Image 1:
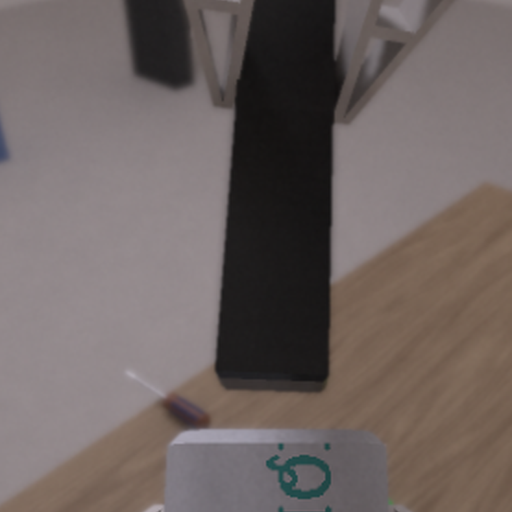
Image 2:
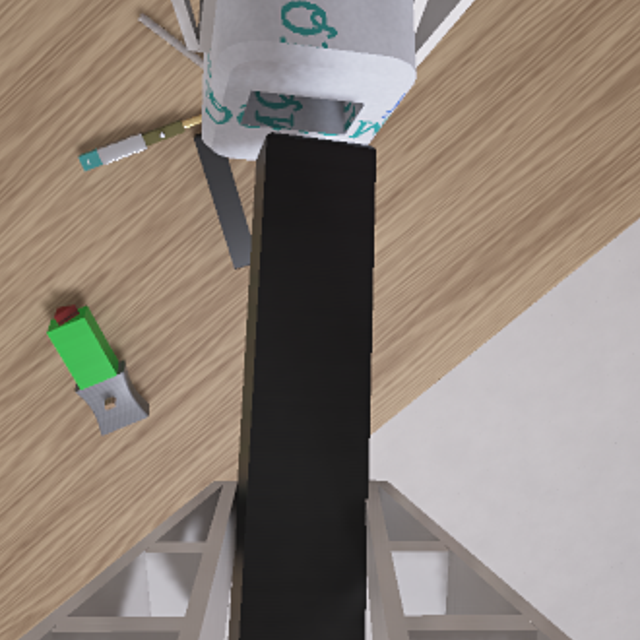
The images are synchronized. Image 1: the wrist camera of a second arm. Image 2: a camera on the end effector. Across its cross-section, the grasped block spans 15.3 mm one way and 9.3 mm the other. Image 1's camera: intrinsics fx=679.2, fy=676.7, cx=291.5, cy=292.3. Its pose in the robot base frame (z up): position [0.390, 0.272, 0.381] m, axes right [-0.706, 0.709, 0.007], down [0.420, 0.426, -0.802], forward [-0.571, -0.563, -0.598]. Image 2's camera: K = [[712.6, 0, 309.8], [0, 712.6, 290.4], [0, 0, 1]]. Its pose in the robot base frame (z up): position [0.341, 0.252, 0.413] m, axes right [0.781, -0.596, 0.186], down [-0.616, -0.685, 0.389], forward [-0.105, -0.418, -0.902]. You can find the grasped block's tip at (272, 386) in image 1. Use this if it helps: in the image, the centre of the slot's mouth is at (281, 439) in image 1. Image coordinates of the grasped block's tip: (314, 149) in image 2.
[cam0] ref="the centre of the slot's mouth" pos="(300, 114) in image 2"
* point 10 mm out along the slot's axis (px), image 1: (281, 369)
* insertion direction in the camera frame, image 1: [0.00, 0.95, -0.30]
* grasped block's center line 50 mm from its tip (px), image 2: (299, 516)
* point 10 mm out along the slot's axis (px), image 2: (301, 177)
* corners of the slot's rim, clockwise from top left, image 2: (251, 90), (365, 103), (344, 135), (240, 124)
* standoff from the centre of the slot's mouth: 7 mm
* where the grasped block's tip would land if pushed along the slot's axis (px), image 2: (314, 104)
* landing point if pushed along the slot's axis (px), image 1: (271, 437)
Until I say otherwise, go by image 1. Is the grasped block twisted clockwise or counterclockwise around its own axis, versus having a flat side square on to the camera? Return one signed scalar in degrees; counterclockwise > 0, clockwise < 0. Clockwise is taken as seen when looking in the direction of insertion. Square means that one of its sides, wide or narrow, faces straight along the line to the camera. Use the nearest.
-2
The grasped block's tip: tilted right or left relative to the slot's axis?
left
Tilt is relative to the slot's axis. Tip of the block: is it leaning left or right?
Left.
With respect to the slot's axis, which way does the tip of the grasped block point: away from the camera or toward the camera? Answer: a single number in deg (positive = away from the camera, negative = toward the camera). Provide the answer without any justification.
-2
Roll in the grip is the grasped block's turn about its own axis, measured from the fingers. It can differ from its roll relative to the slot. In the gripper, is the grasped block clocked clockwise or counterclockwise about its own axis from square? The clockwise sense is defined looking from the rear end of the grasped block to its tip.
clockwise
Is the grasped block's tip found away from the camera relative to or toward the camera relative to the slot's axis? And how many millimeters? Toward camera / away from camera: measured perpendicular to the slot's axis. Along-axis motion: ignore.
toward, 3 mm
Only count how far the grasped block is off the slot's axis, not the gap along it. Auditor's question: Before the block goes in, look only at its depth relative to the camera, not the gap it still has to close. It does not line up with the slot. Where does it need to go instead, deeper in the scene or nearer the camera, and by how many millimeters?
Deeper in the scene, 3 mm
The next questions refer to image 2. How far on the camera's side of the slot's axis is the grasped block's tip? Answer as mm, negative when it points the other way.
3
